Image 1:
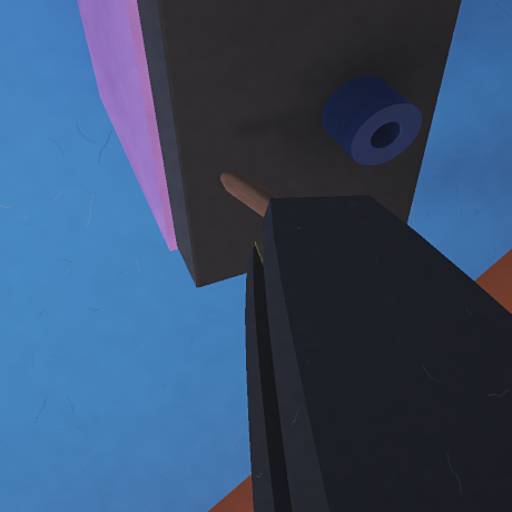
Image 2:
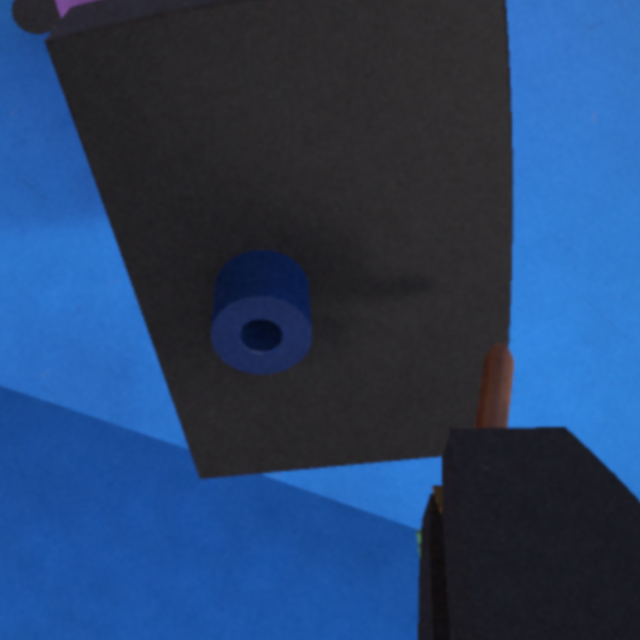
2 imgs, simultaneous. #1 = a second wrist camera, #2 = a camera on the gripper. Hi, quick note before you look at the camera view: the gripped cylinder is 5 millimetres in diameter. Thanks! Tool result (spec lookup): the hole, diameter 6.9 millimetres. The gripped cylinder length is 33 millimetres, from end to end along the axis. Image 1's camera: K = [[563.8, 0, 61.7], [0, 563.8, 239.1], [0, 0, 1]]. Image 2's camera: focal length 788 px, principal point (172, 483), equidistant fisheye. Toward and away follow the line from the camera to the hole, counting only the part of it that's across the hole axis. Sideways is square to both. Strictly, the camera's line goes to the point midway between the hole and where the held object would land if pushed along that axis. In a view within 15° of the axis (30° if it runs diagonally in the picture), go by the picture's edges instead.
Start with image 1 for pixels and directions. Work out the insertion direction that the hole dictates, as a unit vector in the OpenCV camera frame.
[-0.17, -0.67, 0.72]
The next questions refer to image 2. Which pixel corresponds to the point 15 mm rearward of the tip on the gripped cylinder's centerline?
(492, 418)
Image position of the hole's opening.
(261, 336)
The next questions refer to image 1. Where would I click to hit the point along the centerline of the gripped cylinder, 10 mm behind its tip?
(256, 196)
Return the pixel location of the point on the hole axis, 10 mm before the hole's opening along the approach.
(413, 160)
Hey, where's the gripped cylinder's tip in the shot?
(225, 176)
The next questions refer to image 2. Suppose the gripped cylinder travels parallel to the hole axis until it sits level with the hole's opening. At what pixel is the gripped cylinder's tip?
(497, 338)
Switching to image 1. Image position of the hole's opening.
(386, 135)
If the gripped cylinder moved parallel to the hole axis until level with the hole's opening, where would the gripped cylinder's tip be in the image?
(221, 168)
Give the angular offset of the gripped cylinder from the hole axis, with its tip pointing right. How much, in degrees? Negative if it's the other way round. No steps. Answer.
-16
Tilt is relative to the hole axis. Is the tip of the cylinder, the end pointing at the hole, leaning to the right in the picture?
No
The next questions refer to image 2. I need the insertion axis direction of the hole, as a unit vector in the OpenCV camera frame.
[0.09, -0.76, 0.64]
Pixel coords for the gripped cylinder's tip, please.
(500, 349)
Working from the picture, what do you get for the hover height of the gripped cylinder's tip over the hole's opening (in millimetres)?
2.8 mm
